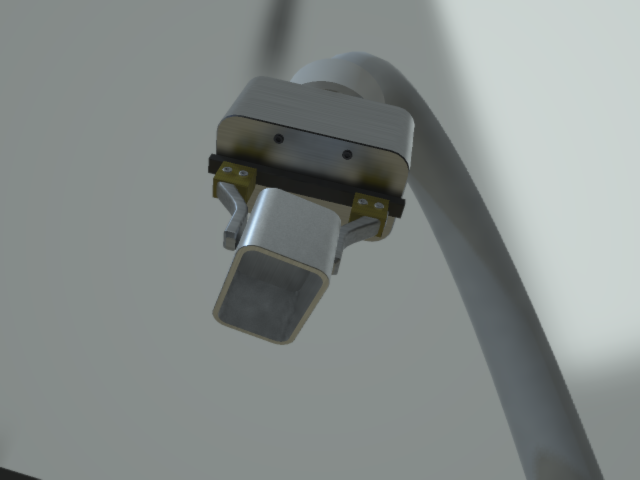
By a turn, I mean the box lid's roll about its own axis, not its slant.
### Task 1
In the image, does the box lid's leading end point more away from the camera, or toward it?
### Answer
Toward
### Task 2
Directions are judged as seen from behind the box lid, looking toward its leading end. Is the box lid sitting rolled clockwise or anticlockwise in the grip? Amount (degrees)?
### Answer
Anticlockwise, 13.1°
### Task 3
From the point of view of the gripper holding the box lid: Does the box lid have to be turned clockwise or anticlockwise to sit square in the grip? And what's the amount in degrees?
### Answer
Clockwise, 13.1°
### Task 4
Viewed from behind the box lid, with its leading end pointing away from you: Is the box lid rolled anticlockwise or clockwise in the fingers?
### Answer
Anticlockwise
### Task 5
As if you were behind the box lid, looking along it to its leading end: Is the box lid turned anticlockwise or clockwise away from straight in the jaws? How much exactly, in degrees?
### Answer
Anticlockwise, 13.1°
